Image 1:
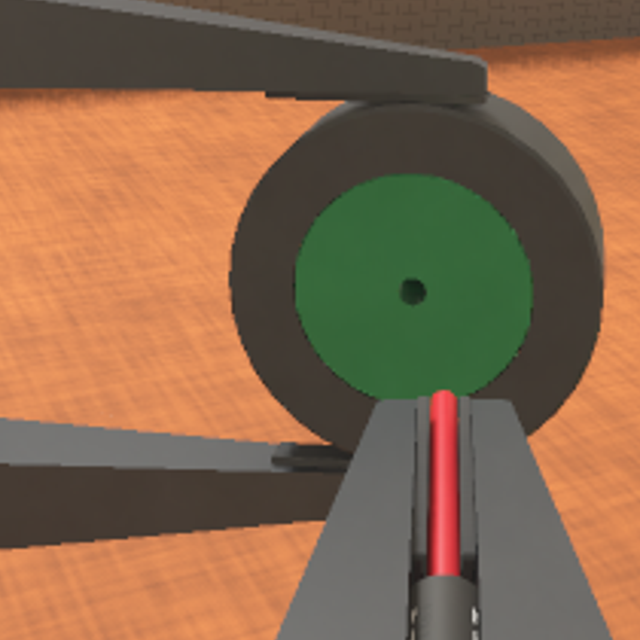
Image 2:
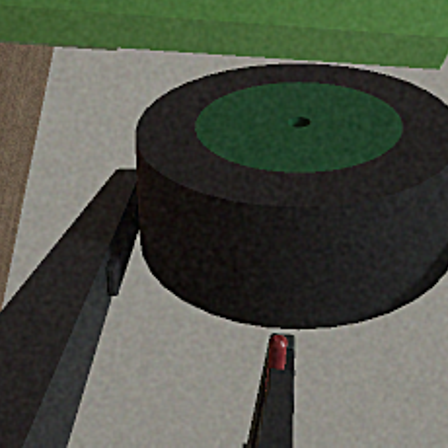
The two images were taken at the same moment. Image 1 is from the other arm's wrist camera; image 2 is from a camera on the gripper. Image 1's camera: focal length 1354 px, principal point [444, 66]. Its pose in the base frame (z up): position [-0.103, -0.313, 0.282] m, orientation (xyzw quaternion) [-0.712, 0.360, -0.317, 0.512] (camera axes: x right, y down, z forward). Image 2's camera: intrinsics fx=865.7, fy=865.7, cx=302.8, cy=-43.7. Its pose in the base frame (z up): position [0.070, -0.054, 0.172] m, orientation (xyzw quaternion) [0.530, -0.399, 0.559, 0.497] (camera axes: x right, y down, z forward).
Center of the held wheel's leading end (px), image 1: [412, 292]
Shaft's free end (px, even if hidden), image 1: [444, 400]
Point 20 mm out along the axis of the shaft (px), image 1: [444, 331]
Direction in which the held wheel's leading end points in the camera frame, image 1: [-0.12, 0.16, -0.98]
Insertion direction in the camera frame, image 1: [0.00, 0.25, -0.97]
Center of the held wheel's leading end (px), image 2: [298, 229]
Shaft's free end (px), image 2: [278, 338]
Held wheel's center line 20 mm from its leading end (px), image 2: [298, 127]
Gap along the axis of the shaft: 31 mm
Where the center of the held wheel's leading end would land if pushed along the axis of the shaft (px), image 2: [284, 357]
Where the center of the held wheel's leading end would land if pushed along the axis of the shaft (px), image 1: [406, 390]
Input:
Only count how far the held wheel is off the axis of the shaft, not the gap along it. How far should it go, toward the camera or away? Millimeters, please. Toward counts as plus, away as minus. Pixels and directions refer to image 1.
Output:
-1 mm
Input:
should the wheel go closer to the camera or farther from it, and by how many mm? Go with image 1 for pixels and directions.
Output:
farther from the camera, 1 mm
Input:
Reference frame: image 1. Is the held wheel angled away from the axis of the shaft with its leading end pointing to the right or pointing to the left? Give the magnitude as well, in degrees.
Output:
Left, 7°
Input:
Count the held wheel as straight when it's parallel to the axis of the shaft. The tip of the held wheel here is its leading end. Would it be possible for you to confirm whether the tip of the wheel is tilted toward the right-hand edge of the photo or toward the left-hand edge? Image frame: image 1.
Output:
It is tilted toward the left-hand edge.
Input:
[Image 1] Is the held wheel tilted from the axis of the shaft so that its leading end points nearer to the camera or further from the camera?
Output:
Nearer
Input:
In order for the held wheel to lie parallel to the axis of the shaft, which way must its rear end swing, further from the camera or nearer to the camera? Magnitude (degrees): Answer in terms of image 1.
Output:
Nearer, 5°
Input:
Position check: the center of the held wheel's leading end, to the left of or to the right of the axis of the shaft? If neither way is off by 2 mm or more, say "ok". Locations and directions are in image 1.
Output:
Left
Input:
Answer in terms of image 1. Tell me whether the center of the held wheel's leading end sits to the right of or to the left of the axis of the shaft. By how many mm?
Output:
Left, 5 mm
